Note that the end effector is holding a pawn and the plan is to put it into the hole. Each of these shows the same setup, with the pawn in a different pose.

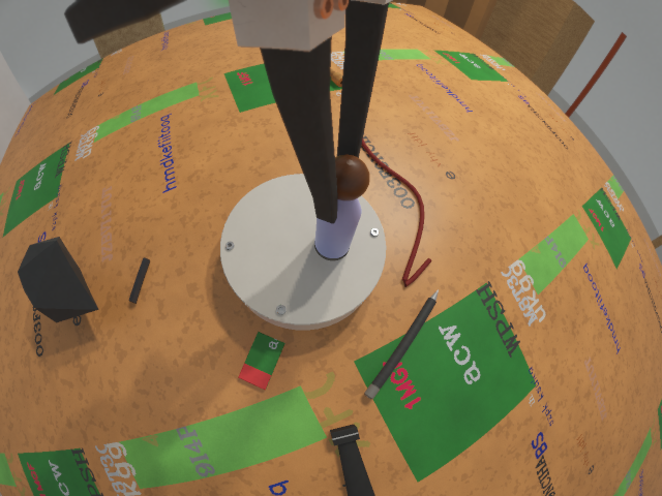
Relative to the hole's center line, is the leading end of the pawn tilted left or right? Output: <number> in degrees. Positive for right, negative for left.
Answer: 0
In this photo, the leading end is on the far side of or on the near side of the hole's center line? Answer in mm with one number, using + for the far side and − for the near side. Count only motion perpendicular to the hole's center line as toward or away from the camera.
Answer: 0.0
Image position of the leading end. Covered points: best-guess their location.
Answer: (332, 242)
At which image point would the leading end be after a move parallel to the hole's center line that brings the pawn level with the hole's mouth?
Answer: (332, 244)
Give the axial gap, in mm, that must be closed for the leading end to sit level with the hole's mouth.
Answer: 3.0 mm

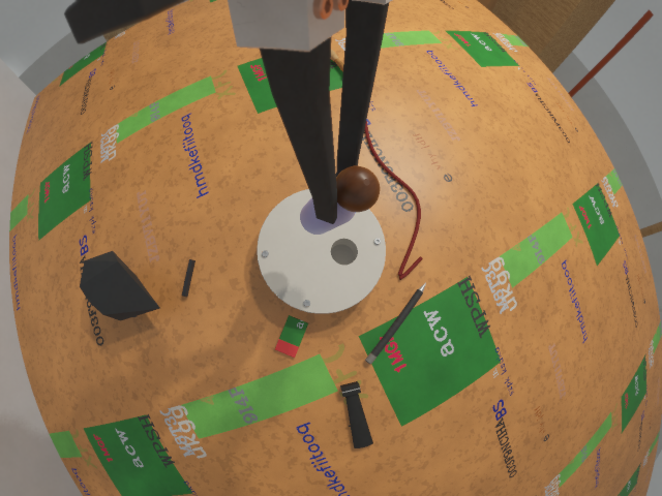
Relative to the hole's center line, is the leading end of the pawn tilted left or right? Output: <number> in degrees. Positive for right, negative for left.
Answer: -15
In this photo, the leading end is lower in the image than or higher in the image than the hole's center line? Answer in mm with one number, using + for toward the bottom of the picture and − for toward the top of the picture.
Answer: -11.4
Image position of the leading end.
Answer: (316, 217)
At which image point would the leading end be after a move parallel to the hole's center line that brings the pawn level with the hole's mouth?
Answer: (315, 238)
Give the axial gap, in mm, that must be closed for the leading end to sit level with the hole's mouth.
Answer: Unclear from nearly end-on: roughly 43 to 68 mm. A side view would settle it.

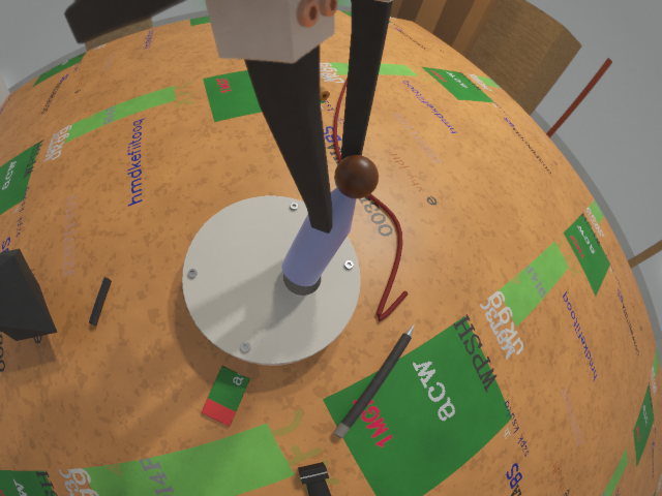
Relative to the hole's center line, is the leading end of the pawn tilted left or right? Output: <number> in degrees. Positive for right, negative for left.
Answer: -12
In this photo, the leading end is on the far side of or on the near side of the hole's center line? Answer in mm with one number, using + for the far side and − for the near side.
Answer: 0.1
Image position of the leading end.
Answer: (299, 271)
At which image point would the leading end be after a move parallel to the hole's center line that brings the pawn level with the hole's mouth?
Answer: (298, 275)
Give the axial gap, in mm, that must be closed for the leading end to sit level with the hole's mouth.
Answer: 7.4 mm

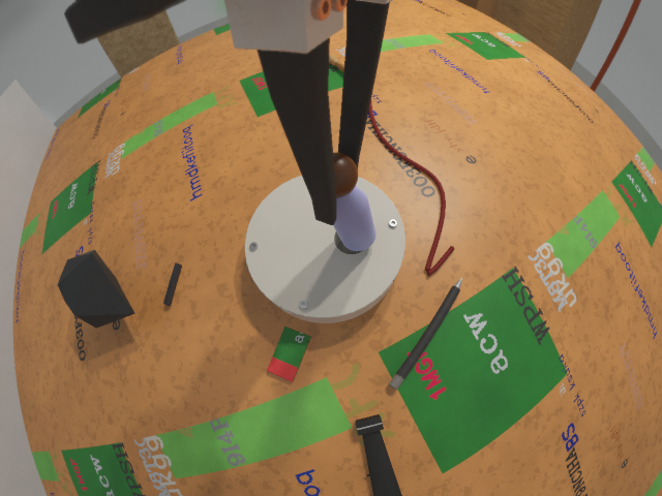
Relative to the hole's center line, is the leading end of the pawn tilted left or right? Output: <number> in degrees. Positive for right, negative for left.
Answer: 10
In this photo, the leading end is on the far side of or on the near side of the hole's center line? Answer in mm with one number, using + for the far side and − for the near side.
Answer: -0.5
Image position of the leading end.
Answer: (358, 235)
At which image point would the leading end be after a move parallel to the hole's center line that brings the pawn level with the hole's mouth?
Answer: (358, 239)
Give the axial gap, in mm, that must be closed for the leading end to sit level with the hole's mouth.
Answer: 6.4 mm
